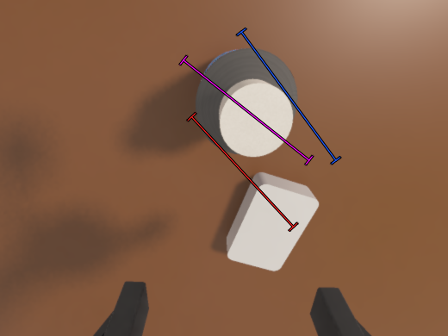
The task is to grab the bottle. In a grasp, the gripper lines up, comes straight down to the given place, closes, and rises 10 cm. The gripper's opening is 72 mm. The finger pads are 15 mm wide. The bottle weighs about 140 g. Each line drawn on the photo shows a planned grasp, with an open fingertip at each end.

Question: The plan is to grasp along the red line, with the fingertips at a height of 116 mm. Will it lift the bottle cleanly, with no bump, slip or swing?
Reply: No.
